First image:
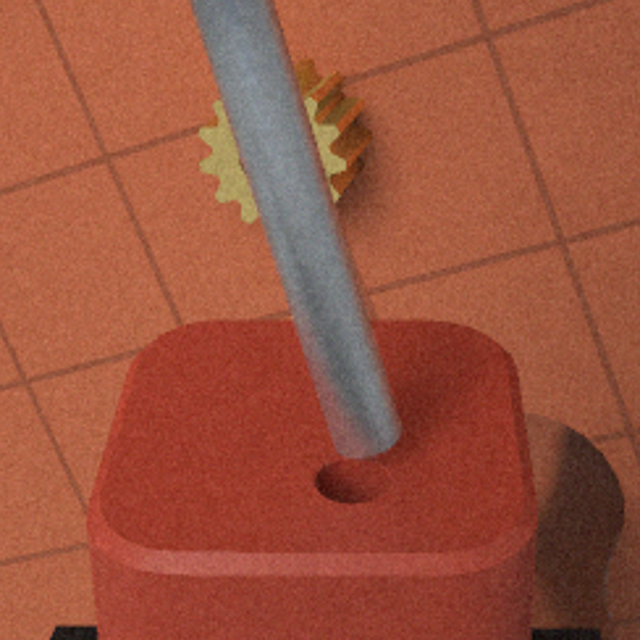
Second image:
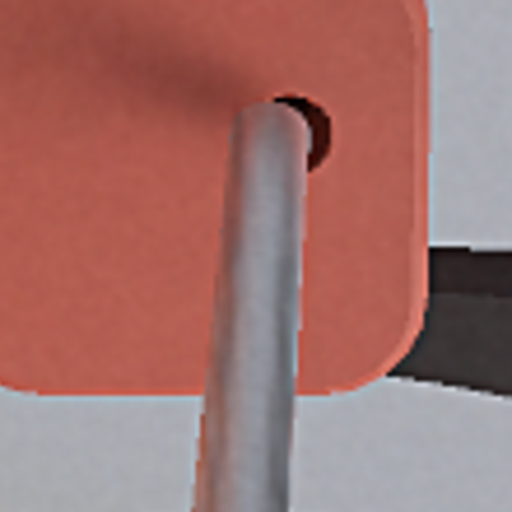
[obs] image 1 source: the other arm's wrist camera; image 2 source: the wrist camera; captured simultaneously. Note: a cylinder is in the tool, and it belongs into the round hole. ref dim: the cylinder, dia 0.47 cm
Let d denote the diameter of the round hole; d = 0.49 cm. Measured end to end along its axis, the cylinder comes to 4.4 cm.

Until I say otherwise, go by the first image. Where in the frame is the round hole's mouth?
(352, 479)

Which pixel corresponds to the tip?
(371, 446)

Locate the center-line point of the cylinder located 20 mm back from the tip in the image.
(287, 179)

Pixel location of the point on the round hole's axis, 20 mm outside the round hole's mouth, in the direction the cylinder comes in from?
(350, 206)

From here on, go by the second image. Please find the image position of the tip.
(269, 126)

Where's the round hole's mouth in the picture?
(290, 135)

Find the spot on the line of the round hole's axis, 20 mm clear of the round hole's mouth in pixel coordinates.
(283, 270)

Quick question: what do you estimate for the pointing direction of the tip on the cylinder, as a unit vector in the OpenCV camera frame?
[0.00, -0.45, 0.89]

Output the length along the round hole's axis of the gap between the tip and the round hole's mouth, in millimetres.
1.8

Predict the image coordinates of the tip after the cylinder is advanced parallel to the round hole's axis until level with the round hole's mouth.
(270, 115)

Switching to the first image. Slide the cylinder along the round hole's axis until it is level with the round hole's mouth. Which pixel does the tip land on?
(371, 468)

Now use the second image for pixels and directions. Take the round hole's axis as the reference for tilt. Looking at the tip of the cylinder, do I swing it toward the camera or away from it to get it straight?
Away

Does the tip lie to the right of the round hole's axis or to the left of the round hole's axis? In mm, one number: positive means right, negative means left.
-1.2

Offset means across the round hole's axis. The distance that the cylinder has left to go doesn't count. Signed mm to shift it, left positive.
-1.2 mm

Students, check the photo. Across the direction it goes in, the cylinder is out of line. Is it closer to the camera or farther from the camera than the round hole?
Closer
